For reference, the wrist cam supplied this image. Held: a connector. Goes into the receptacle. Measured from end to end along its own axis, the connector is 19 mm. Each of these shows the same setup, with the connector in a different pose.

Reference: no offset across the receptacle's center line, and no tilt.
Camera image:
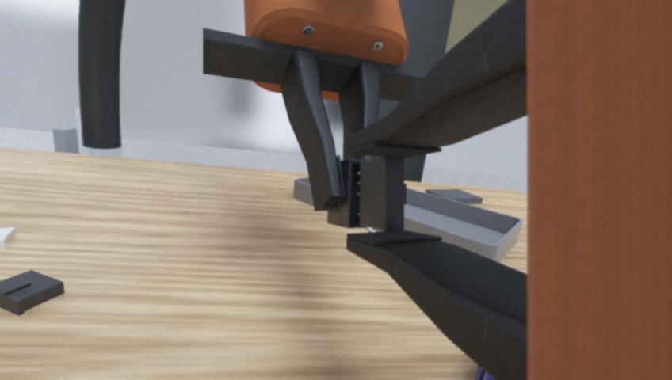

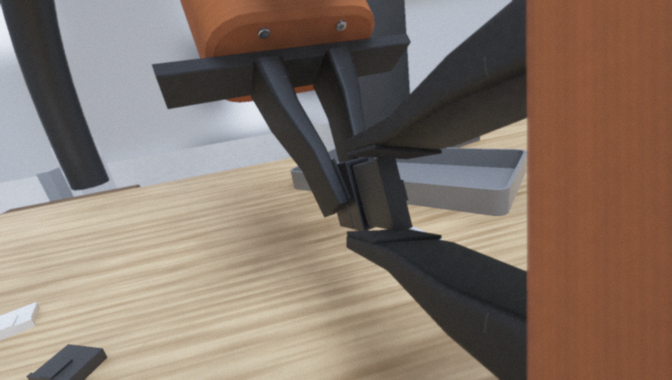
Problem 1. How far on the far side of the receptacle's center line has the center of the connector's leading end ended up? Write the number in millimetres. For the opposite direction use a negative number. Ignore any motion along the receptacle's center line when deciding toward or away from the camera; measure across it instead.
0
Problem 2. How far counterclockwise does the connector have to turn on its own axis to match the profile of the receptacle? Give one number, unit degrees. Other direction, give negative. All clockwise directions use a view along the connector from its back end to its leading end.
0
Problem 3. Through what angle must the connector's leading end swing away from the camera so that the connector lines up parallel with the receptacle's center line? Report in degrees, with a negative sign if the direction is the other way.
0
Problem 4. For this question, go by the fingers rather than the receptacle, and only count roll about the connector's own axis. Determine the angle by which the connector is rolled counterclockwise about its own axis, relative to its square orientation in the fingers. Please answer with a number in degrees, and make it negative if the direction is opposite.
17
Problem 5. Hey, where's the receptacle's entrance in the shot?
x=366, y=193
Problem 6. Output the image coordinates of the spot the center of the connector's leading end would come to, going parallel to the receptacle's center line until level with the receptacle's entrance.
x=367, y=193
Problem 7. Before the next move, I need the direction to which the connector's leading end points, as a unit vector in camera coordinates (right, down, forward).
[-0.39, 0.01, 0.92]
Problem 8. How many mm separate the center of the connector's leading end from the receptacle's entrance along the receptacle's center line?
0 mm

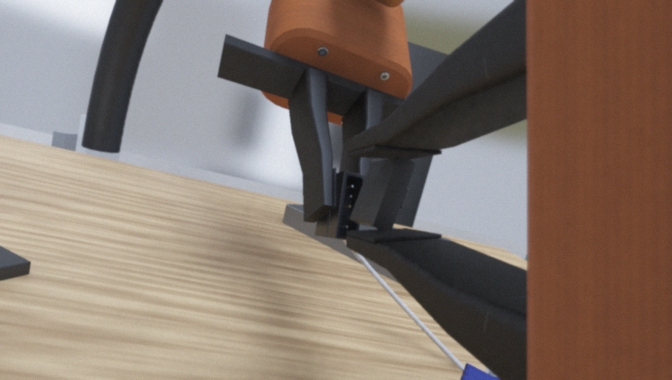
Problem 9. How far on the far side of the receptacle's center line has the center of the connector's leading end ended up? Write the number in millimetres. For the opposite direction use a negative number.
3
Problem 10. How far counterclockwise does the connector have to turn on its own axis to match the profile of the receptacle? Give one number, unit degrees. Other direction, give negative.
13
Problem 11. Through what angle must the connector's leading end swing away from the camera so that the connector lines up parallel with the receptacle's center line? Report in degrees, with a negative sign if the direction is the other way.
-2
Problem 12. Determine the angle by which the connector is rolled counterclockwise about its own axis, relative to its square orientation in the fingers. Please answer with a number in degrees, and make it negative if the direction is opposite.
-23
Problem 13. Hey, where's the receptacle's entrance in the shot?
x=351, y=206
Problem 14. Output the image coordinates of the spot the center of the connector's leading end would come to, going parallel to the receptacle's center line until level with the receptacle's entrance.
x=356, y=194
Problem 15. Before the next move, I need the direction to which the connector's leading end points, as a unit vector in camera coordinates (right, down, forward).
[-0.39, 0.01, 0.92]
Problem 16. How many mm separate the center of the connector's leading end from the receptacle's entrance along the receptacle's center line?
9 mm

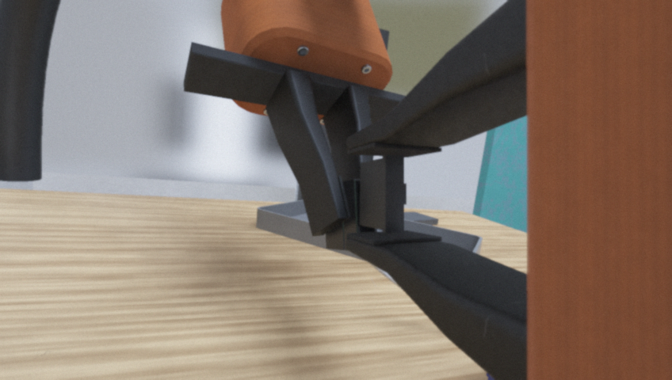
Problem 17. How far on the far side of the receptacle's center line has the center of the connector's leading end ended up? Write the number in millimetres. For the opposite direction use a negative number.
0
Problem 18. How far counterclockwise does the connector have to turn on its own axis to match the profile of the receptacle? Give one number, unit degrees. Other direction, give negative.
0
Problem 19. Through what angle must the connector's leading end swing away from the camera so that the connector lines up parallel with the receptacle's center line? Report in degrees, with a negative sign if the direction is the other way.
-11
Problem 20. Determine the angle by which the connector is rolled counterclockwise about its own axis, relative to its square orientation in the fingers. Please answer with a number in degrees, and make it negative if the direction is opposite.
0
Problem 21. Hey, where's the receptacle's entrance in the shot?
x=366, y=214
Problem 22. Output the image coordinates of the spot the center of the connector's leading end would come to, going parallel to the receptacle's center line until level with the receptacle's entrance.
x=364, y=194
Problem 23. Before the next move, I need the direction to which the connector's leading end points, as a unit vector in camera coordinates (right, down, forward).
[-0.39, 0.01, 0.92]
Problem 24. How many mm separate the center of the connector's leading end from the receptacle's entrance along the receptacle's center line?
2 mm

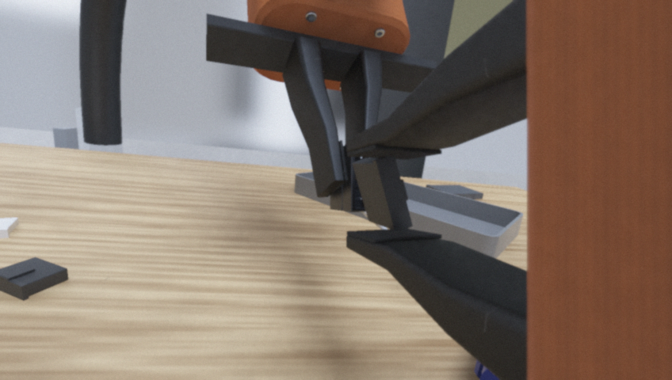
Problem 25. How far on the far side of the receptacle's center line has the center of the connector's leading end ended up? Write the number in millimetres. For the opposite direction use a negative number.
-2
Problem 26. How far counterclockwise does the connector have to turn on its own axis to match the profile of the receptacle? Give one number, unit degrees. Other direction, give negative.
-20
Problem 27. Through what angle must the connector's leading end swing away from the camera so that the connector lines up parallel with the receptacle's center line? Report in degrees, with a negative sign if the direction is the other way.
-1
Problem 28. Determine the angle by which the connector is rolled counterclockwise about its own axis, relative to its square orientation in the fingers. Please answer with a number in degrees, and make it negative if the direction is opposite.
20
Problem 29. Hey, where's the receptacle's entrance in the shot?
x=362, y=177
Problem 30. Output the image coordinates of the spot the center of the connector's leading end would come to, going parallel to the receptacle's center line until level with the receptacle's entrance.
x=360, y=190
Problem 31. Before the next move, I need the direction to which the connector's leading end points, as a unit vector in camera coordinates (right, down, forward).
[-0.38, -0.08, 0.92]
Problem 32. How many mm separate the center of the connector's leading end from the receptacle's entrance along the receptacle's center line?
6 mm

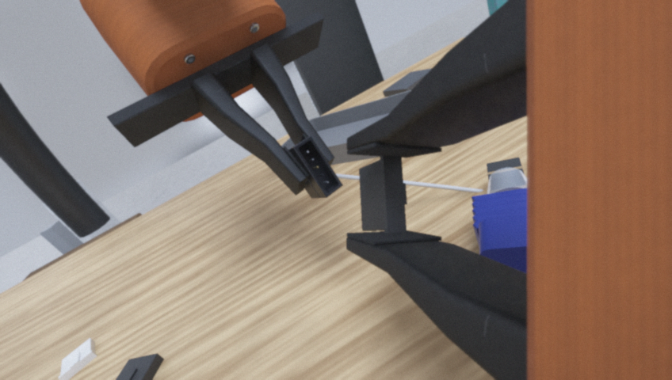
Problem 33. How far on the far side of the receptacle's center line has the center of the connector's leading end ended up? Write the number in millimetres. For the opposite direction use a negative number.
8
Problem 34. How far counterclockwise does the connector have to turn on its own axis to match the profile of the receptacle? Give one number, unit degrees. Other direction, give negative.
35
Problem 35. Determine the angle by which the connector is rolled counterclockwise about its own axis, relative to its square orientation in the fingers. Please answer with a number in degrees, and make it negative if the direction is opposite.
0
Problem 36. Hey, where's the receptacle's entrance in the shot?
x=319, y=166
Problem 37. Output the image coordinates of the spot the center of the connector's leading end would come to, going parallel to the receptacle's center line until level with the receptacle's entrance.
x=339, y=199
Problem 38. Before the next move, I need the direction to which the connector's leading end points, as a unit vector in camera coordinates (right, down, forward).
[-0.37, 0.13, 0.92]
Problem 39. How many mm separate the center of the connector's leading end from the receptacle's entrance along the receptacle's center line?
28 mm
